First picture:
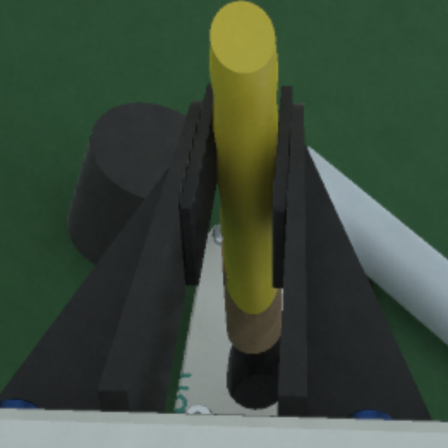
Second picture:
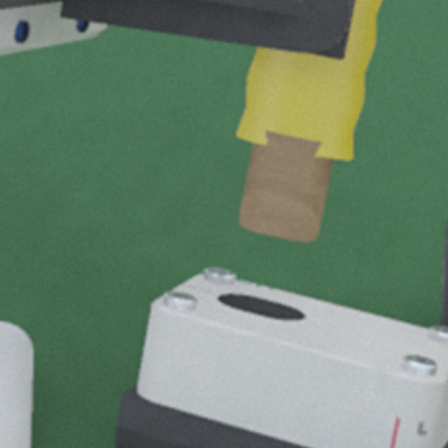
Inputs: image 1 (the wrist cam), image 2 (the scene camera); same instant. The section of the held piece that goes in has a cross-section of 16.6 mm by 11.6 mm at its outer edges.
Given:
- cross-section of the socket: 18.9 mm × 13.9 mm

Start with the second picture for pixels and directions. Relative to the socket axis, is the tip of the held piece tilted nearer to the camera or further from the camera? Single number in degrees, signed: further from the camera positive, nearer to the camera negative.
-1

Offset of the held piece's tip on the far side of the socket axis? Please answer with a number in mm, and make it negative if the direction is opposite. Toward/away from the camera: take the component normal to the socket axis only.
0.9

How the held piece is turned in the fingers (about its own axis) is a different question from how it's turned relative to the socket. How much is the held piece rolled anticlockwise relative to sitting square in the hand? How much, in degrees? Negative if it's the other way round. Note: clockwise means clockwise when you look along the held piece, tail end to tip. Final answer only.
9

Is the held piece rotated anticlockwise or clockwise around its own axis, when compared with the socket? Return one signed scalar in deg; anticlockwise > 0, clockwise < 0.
9

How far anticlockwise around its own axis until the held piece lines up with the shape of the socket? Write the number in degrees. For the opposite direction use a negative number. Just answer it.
-9
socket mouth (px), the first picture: (258, 366)
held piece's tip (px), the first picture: (253, 318)
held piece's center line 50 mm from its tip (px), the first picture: (246, 136)
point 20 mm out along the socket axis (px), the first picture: (257, 308)
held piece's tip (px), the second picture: (277, 231)
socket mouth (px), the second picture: (261, 306)
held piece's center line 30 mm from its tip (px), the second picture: (305, 89)
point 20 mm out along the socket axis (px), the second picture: (278, 214)
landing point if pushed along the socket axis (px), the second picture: (263, 306)
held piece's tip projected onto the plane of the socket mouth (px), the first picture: (254, 365)
